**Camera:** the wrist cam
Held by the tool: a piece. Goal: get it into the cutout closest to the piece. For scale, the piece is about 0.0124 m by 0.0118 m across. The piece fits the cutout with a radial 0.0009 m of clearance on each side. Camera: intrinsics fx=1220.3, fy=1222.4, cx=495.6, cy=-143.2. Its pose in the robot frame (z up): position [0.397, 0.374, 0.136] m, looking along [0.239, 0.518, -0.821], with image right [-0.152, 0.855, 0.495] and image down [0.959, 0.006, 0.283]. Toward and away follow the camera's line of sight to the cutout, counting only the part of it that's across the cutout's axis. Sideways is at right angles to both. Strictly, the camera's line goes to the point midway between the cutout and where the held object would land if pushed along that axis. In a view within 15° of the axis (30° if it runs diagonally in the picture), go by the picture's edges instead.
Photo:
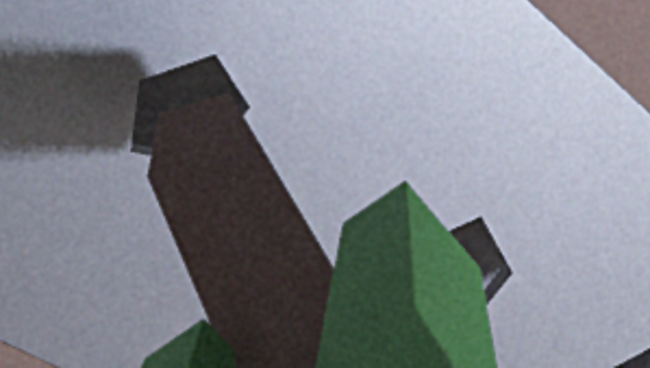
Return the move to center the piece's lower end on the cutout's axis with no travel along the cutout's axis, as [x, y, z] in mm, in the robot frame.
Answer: [1.2, 1.4, 0.0]
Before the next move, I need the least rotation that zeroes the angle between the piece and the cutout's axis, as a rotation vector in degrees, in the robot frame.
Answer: [-2, -2, 0]
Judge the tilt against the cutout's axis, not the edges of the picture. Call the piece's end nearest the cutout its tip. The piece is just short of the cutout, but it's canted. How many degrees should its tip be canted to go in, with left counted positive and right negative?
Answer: +2.5°
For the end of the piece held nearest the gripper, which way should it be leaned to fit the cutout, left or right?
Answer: right
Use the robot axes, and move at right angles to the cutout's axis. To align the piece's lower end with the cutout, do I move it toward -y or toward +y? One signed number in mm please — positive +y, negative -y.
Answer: 1.4
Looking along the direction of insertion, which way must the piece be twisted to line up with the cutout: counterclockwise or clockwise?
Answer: counterclockwise
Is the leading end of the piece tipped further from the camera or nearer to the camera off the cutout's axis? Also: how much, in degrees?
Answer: nearer, 1.0 deg
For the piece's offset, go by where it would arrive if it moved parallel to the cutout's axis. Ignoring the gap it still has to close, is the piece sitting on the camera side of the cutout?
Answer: Yes
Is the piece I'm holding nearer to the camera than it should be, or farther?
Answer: It's nearer than it should be.
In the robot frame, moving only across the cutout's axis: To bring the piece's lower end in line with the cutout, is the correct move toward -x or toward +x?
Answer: +x
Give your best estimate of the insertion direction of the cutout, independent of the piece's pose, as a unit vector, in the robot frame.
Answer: [0.00, 0.00, -1.00]
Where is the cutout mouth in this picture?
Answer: (188, 112)
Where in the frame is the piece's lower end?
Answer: (201, 143)
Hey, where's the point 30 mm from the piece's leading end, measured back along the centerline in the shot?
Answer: (290, 316)
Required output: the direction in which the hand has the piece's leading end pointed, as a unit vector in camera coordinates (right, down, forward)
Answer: [-0.47, -0.32, 0.83]
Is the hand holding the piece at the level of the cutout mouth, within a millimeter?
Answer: no
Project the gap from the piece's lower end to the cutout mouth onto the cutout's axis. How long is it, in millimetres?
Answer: 9.5 mm
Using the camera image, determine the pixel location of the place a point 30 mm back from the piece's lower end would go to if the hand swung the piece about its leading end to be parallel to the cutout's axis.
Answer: (301, 304)
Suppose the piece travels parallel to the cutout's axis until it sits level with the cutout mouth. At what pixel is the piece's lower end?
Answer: (176, 104)
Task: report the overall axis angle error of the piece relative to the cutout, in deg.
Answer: 2.7 deg
